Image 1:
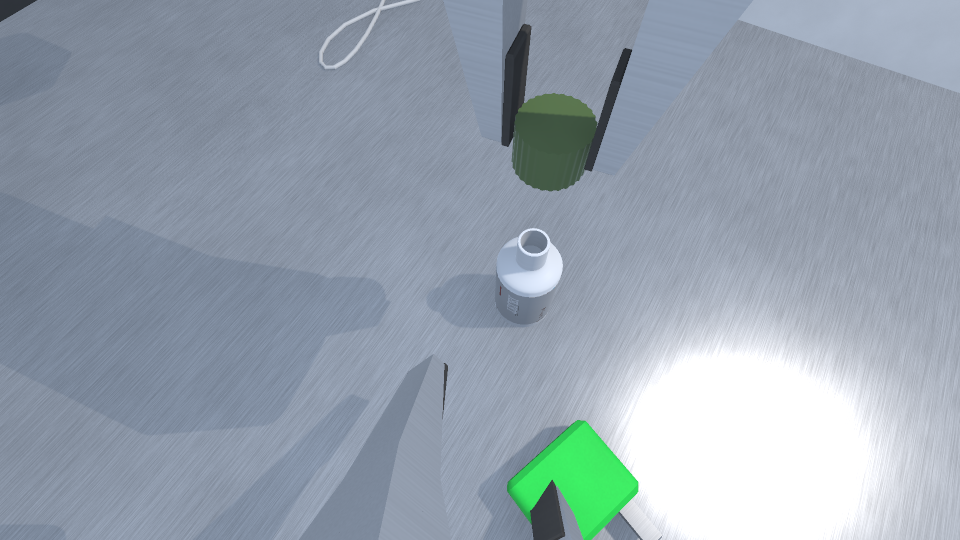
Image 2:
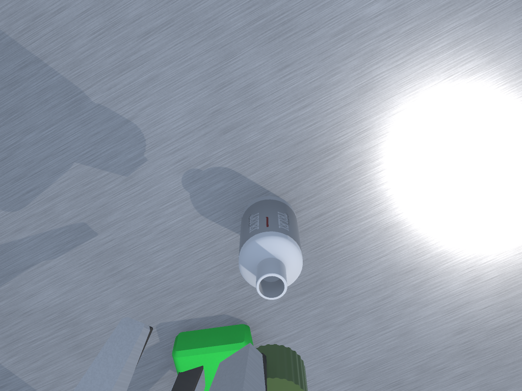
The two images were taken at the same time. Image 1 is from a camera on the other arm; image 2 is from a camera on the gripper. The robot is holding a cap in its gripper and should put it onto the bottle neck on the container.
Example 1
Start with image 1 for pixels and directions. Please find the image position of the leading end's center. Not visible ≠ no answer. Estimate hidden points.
[548, 161]

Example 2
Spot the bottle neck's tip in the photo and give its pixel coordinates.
[533, 241]

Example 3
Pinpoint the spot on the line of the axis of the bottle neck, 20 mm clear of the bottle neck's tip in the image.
[540, 209]

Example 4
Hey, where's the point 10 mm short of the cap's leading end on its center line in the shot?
[553, 133]

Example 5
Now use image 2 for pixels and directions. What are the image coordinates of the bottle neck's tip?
[271, 287]

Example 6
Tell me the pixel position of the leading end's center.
[272, 370]

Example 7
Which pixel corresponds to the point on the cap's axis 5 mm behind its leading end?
[272, 382]

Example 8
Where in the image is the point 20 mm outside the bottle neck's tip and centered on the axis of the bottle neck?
[273, 320]

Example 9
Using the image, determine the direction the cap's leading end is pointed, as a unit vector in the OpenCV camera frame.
[0.00, -0.40, 0.92]

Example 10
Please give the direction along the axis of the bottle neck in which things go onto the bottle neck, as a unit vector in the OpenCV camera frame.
[0.00, -0.40, 0.92]

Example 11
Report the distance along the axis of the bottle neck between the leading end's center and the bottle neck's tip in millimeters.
43.4 mm

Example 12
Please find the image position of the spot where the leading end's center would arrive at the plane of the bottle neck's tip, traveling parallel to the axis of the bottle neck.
[269, 288]

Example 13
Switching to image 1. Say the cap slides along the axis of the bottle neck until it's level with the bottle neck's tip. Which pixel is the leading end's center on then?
[532, 243]

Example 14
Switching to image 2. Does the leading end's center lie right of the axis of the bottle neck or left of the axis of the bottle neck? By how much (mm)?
Left, 0.8 mm

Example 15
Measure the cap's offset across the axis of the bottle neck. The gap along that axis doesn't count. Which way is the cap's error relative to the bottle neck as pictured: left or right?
Left

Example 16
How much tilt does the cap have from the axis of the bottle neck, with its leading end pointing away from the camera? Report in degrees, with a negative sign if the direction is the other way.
0

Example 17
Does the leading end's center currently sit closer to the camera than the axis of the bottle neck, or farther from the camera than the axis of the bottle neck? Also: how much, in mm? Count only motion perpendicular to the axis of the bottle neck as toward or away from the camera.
Farther, 0.4 mm
